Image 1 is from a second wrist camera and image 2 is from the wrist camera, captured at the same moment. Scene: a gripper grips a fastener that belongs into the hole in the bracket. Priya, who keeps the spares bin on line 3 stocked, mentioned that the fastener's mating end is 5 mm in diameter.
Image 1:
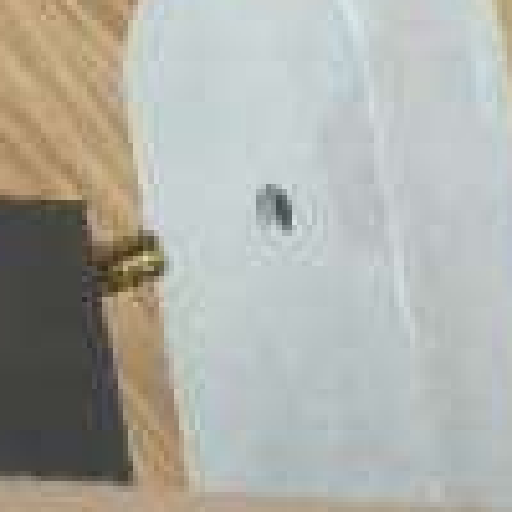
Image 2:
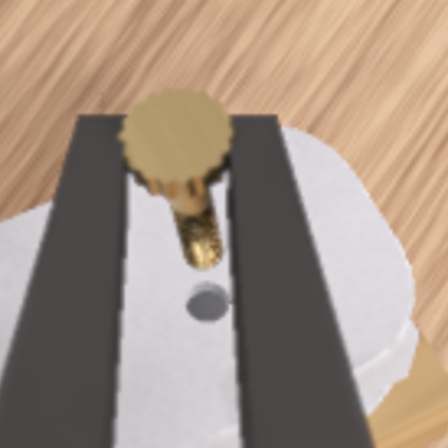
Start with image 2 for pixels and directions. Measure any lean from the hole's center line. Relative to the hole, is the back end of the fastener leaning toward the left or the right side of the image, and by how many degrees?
Toward the left side, 7.2 degrees

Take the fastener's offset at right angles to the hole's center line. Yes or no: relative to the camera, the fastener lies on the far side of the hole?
No

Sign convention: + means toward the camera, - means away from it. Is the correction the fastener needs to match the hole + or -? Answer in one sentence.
The correction is -.

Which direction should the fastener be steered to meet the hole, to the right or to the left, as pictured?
It should be steered to the right.

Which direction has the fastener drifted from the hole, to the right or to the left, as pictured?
It has drifted to the left.
